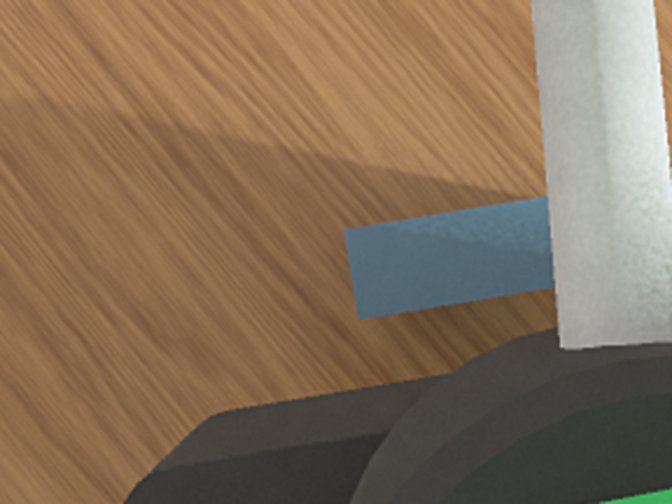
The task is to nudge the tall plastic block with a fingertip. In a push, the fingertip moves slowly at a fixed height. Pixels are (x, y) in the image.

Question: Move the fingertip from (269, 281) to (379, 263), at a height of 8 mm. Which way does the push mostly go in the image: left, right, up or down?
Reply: right

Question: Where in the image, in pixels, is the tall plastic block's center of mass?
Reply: (462, 251)

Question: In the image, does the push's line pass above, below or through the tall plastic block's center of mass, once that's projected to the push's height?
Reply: Through it

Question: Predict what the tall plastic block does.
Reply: It slides along with almost no turn.
